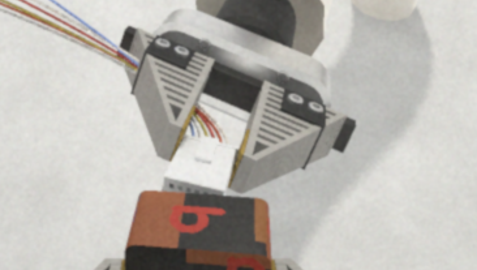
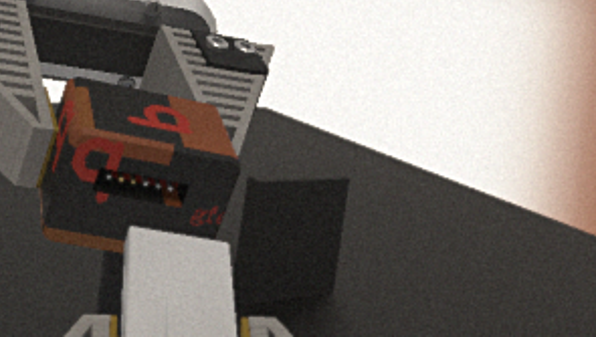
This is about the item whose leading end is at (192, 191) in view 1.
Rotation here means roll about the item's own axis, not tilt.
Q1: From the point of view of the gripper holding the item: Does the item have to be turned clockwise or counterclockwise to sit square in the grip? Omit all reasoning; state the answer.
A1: Counterclockwise
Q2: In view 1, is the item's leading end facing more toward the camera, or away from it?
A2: Toward
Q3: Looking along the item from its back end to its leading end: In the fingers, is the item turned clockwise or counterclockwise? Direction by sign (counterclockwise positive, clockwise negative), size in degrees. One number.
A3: -12
